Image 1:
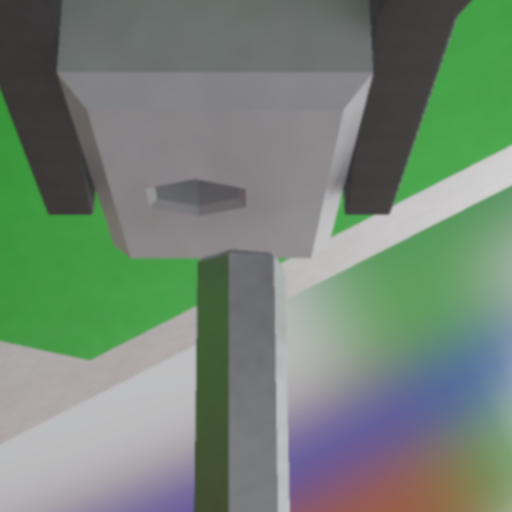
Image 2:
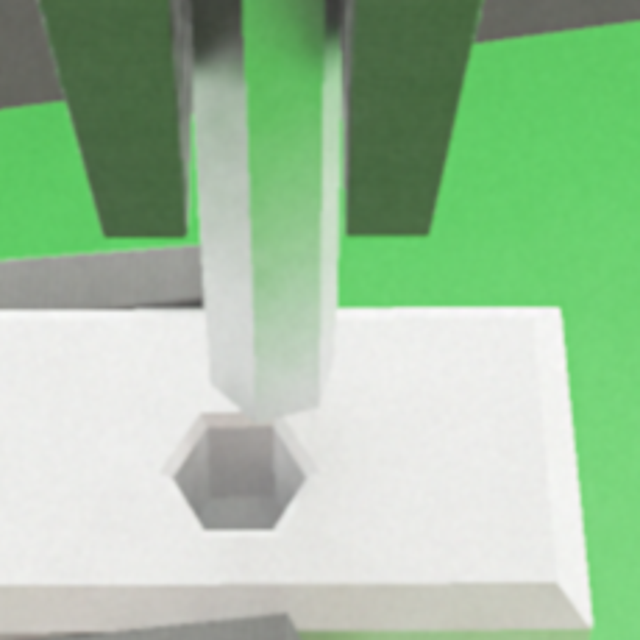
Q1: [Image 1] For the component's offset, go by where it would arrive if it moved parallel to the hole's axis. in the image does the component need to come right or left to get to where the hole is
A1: left
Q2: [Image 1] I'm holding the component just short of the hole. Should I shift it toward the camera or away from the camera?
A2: I should shift it toward the camera.
